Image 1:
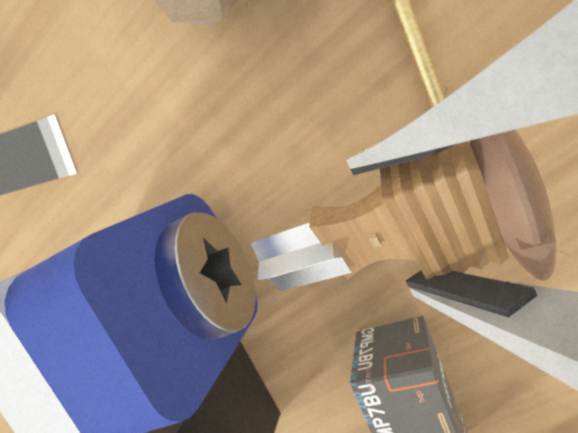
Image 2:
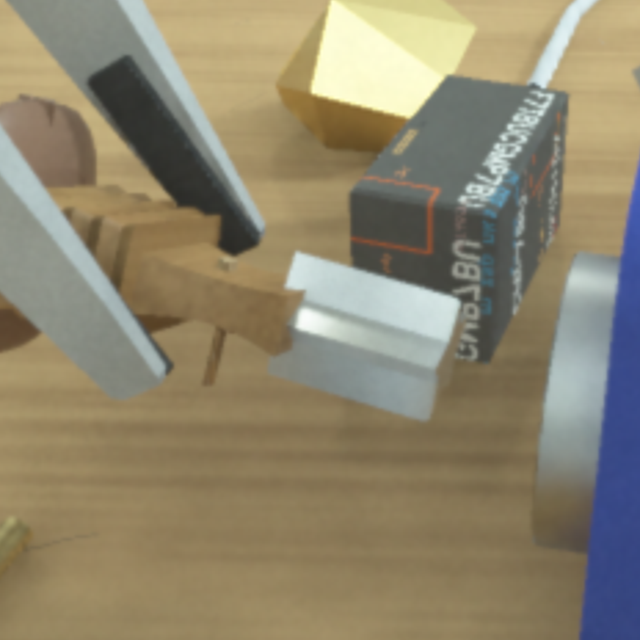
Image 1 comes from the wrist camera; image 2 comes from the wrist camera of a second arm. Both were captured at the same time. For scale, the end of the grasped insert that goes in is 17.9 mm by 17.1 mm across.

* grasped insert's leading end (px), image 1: [267, 262]
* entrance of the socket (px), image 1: [220, 268]
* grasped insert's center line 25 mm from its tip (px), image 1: [342, 240]
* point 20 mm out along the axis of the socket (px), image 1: [273, 245]
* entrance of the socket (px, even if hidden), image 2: [557, 397]
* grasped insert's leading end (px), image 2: [448, 358]
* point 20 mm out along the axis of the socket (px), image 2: [414, 376]
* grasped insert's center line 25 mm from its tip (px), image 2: [283, 309]
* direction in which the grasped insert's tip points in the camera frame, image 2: [0.95, 0.28, -0.14]
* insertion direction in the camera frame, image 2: [0.98, 0.14, -0.16]
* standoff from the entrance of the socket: 16.1 mm
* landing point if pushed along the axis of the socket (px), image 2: [562, 375]
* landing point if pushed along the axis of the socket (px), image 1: [225, 281]

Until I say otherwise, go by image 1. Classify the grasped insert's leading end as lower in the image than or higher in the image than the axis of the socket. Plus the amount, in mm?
4.2 mm lower

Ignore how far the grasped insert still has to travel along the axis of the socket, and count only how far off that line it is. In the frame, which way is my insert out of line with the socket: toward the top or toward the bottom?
bottom

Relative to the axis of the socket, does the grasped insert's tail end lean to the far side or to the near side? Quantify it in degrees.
6° to the near side

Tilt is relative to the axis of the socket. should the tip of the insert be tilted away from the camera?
no

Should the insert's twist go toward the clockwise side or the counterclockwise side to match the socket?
clockwise

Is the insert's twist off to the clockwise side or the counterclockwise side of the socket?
counterclockwise

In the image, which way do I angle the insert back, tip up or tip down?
Tip down

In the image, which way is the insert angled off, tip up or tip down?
Tip up
